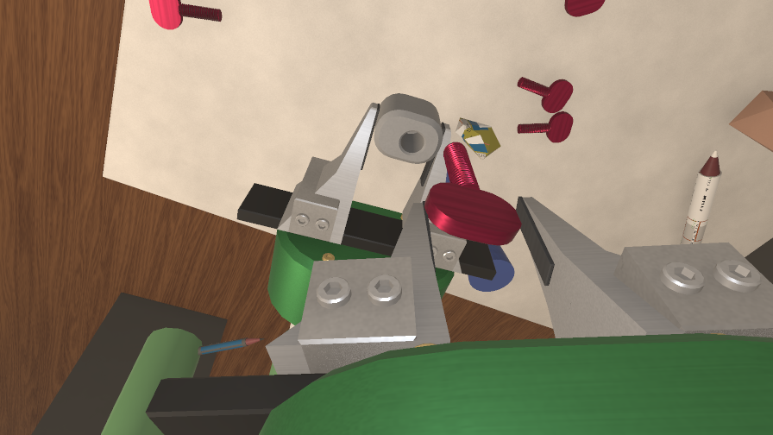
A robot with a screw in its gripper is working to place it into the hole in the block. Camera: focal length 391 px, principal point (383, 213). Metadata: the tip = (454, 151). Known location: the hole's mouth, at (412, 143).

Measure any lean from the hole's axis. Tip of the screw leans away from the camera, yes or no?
No
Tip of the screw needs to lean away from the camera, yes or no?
Yes
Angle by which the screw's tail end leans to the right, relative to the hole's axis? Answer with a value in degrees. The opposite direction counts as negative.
1
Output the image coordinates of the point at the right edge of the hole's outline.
(424, 141)
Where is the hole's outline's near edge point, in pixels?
(410, 132)
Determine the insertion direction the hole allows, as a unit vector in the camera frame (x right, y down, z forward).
[0.04, -0.58, 0.82]
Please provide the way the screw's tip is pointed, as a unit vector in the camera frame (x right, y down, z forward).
[0.01, -0.61, 0.79]
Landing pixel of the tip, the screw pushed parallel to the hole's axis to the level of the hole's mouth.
(451, 139)
